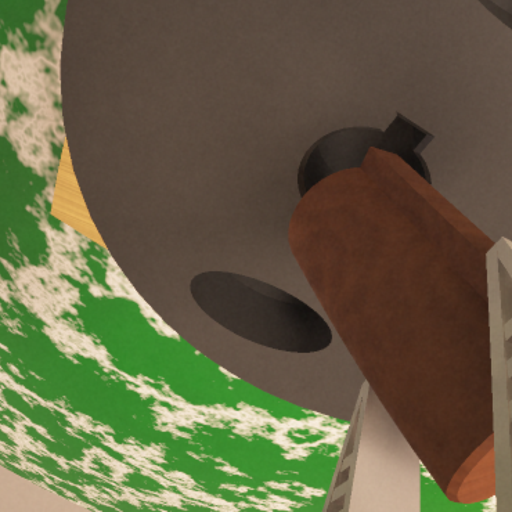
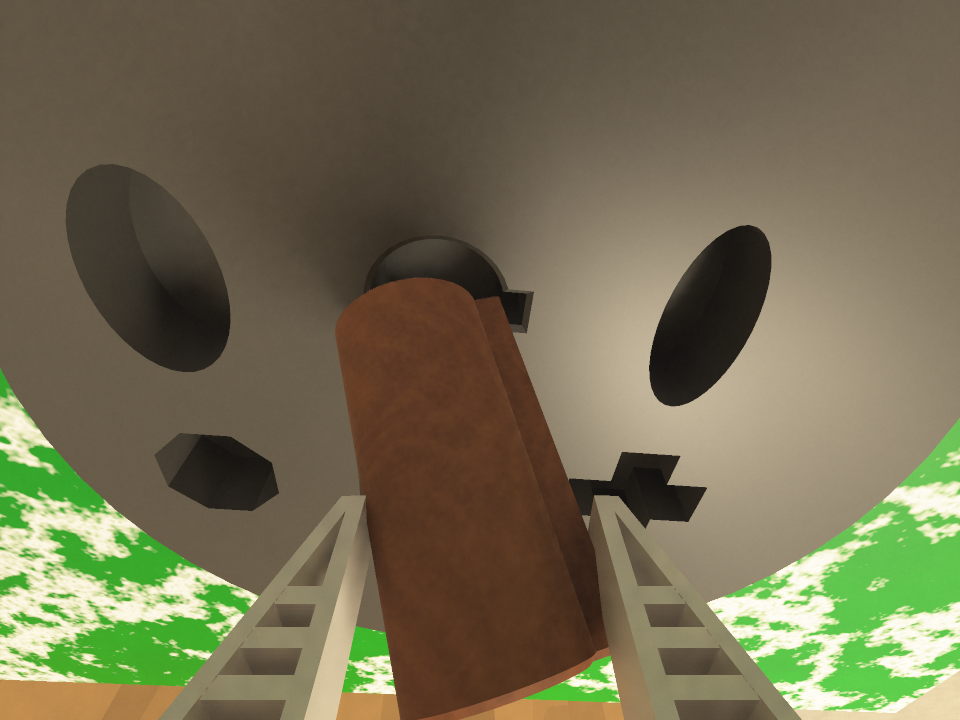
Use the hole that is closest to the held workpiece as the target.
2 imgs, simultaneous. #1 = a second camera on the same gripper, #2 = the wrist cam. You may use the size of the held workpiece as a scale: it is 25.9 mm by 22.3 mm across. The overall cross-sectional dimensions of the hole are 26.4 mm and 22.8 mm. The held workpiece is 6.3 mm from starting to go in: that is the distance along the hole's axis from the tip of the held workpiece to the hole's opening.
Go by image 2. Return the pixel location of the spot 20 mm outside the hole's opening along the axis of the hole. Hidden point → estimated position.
(425, 378)

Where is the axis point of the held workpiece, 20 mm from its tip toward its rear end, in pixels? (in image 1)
(400, 292)

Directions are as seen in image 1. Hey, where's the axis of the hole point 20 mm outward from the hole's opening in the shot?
(353, 262)

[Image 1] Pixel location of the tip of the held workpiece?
(346, 221)

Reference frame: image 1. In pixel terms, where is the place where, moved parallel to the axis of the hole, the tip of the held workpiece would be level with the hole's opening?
(350, 200)

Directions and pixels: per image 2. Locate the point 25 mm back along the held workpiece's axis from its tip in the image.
(445, 470)

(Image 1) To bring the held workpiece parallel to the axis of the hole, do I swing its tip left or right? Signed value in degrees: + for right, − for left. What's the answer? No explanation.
29

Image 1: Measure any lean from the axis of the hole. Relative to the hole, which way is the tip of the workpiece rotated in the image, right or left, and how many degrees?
Left, 29 degrees

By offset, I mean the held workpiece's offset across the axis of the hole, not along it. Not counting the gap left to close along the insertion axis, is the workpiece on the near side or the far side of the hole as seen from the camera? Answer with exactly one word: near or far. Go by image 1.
far

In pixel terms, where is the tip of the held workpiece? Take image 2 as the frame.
(406, 321)

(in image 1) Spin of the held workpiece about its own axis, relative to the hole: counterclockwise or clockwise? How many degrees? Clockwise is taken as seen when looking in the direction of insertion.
5° counterclockwise

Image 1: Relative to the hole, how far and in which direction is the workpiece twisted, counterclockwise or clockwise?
It's twisted 5° counterclockwise.

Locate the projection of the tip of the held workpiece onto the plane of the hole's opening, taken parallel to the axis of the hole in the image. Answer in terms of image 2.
(411, 301)

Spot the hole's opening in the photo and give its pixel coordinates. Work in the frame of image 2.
(436, 305)

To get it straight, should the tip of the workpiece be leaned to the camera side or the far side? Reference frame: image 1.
Lean it 8° to the camera side.

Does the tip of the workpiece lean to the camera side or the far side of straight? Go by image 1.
It leans to the far side, by 8°.

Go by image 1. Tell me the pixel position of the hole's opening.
(363, 186)
